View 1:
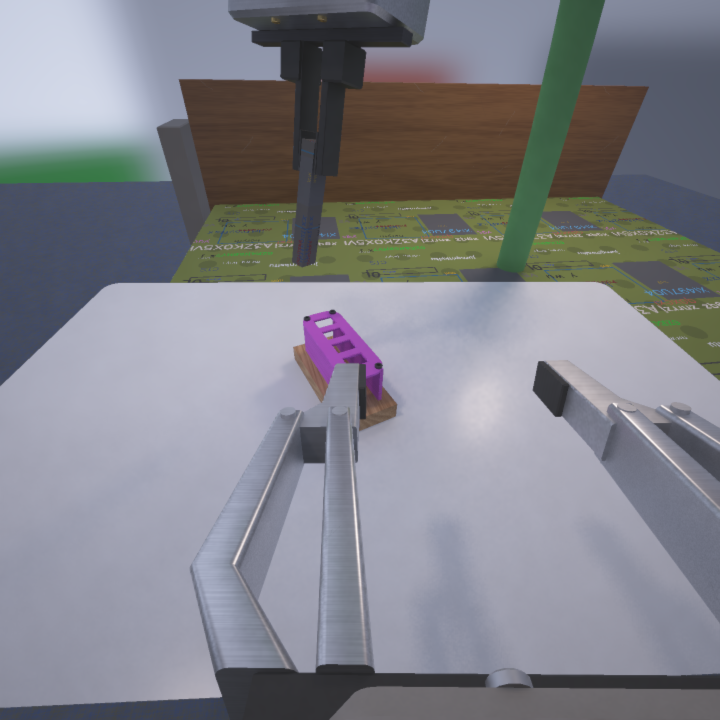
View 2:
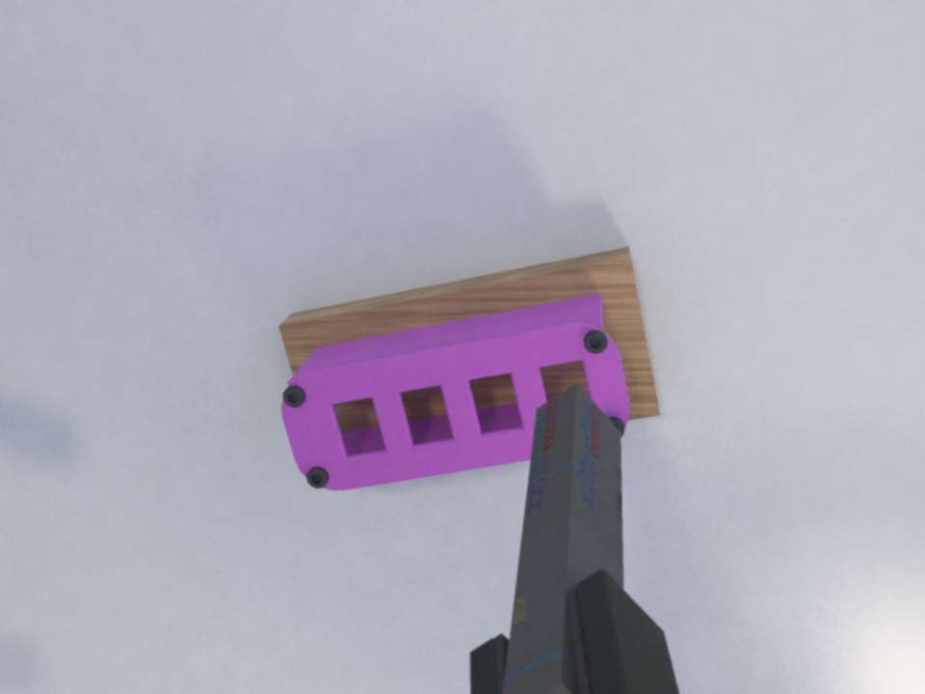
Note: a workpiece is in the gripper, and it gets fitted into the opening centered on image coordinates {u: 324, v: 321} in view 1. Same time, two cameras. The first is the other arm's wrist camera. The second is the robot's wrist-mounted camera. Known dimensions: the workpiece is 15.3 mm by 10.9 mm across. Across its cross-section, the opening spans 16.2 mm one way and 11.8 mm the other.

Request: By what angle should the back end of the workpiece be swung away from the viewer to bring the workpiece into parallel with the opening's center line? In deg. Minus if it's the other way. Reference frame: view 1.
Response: -1
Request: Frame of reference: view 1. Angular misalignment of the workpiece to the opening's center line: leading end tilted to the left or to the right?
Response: Left
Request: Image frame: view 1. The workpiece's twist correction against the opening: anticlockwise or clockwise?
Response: The twist correction is clockwise.
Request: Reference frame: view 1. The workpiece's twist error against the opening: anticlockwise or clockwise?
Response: The twist error is anticlockwise.
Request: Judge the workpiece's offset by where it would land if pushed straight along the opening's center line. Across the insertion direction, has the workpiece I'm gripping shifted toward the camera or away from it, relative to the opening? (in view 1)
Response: It has shifted away from the camera.
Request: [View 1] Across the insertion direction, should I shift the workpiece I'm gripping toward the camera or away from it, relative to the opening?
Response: I should shift it toward the camera.
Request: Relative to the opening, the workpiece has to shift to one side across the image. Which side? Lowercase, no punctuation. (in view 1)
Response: right
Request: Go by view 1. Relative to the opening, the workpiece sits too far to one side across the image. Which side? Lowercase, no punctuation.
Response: left
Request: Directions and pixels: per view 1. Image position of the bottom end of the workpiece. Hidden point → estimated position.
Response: [303, 262]
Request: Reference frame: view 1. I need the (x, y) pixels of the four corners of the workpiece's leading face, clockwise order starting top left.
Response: [291, 262], [305, 258], [315, 263], [302, 267]
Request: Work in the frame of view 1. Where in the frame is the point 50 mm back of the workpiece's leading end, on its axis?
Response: [310, 195]
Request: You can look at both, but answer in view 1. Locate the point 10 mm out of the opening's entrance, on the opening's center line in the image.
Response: [324, 312]
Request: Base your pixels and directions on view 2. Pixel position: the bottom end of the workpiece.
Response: [578, 420]
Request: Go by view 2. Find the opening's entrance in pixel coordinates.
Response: [566, 392]
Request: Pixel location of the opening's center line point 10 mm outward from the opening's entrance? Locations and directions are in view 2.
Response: [565, 405]
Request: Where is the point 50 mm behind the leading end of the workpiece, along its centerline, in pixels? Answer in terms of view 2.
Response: [571, 575]
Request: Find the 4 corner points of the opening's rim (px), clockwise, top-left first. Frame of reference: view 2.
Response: [538, 368], [582, 360], [594, 416], [550, 424]
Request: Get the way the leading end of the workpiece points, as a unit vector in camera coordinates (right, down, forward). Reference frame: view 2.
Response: [0.12, -0.46, 0.88]
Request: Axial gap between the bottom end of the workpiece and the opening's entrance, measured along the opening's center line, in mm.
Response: 54.9 mm
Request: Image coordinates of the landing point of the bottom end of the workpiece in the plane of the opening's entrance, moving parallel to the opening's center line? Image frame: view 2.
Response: [582, 344]
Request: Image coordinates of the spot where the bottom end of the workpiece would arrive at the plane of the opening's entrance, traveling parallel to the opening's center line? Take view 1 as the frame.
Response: [308, 321]
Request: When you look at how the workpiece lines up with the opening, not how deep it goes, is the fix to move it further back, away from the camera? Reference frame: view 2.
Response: Yes
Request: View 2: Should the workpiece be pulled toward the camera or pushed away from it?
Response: pushed
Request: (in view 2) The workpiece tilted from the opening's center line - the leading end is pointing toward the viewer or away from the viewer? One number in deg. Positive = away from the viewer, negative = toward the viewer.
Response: -10
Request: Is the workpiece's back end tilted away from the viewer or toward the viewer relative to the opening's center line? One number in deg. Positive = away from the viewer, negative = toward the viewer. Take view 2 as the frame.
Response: 10
